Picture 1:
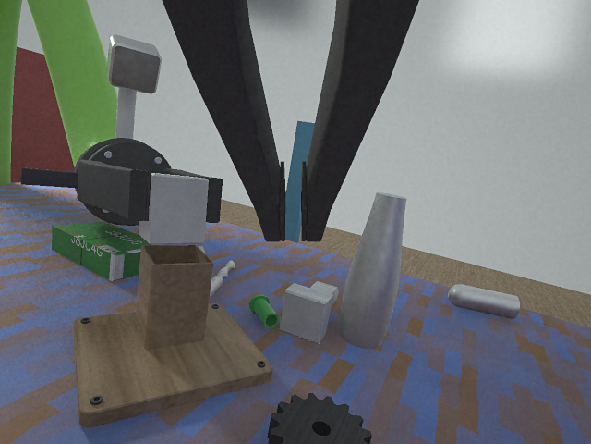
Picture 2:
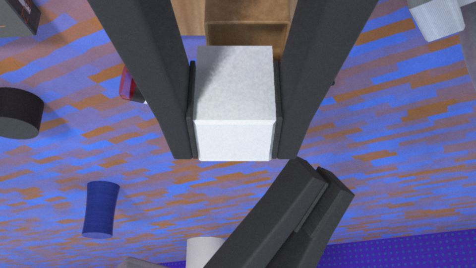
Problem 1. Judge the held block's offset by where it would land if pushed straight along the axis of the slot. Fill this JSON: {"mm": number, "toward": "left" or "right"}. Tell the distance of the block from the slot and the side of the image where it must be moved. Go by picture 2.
{"mm": 4.4, "toward": "right"}

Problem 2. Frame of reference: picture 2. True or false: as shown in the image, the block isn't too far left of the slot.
False

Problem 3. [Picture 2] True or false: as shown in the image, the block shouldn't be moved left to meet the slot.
True

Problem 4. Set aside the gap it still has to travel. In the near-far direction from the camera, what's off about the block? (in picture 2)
It's too far from the camera.

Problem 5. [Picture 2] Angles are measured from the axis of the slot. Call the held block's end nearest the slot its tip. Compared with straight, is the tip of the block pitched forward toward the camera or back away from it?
The tip is pitched back away from the camera.

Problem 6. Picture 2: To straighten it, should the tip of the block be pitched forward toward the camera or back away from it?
The tip should be pitched forward toward the camera.

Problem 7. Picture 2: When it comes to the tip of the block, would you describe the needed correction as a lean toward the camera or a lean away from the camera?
Toward
